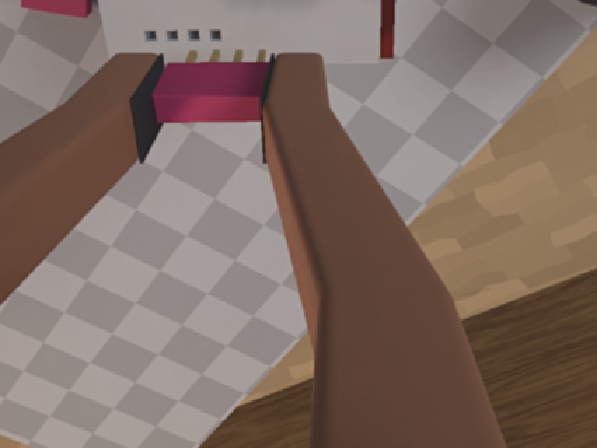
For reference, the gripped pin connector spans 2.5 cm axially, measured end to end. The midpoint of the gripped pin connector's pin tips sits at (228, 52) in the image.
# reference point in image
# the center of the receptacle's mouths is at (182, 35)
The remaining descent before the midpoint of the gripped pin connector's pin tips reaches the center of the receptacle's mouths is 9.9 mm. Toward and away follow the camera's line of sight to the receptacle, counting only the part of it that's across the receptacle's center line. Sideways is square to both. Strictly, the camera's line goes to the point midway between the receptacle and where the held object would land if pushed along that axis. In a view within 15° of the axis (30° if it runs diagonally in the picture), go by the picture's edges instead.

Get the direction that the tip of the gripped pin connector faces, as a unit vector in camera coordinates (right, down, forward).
[-0.02, -0.47, 0.88]

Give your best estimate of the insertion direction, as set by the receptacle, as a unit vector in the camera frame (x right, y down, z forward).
[0.00, -0.47, 0.88]

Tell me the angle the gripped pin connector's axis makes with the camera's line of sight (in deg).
26°

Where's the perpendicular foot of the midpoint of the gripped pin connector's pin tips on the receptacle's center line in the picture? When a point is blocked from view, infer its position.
(173, 53)

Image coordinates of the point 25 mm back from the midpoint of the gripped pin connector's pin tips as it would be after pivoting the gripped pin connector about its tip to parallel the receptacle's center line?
(207, 108)

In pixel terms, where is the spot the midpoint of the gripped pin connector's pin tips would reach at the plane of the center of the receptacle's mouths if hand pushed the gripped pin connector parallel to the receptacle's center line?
(234, 35)

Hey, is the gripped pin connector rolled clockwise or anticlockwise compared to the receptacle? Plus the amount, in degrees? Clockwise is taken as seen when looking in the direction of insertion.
0°

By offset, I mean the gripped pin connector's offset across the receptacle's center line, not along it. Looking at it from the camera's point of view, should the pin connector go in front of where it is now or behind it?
behind

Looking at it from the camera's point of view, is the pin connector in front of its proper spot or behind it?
front

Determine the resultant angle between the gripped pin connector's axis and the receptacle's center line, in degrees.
1°
